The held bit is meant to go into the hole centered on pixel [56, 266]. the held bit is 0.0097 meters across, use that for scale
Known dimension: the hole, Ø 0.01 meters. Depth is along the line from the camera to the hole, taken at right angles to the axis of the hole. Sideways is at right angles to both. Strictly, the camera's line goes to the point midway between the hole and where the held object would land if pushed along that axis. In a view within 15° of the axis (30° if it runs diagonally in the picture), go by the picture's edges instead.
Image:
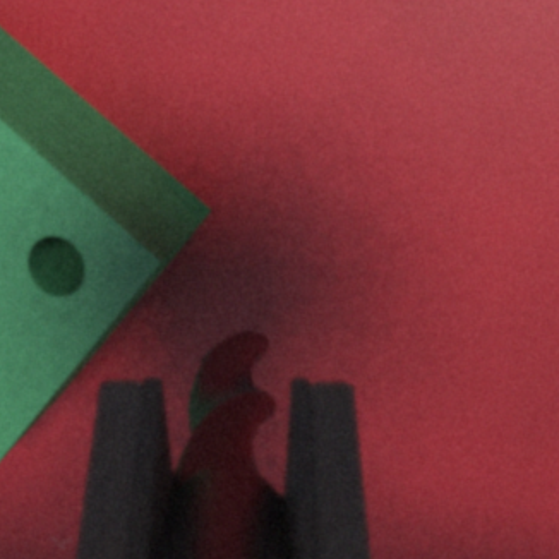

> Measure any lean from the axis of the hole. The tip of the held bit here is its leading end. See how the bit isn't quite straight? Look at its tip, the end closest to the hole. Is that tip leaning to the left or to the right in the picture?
Left

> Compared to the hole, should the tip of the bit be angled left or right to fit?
Right.

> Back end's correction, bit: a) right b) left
b

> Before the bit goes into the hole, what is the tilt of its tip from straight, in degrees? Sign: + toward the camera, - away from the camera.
-19°

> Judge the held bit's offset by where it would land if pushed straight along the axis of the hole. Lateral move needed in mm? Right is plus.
-27.3 mm

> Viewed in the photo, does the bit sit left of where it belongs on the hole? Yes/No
No

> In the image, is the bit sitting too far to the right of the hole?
Yes
